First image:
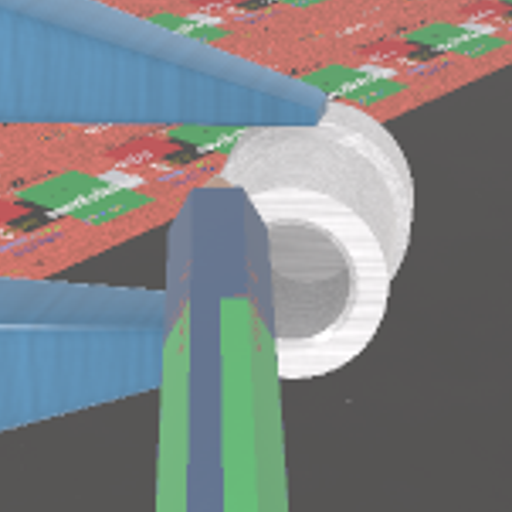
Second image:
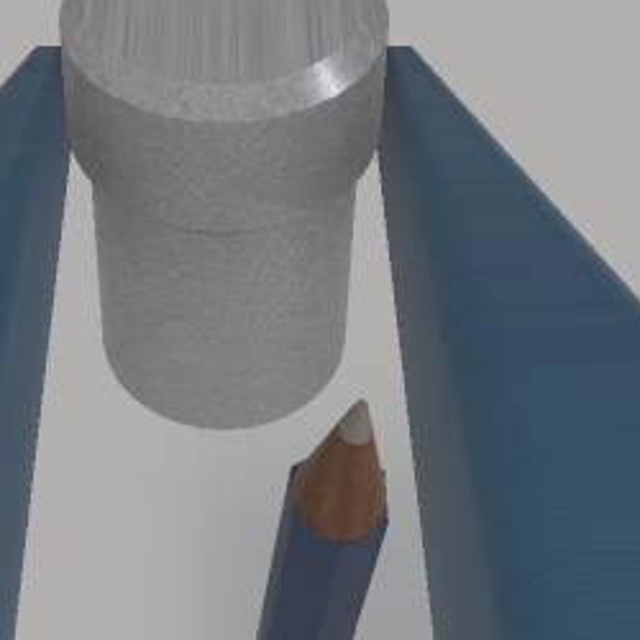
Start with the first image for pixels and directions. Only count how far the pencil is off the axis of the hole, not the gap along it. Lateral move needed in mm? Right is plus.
11.5 mm
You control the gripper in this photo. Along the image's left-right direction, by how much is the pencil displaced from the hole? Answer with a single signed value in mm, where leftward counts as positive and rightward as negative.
+11.5 mm
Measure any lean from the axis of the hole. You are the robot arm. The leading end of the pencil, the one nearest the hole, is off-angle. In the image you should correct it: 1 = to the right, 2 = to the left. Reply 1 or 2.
1
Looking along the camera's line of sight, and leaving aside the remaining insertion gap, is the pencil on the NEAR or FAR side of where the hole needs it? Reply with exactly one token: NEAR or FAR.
NEAR
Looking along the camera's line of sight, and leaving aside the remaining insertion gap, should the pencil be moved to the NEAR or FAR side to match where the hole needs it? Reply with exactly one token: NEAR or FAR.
FAR
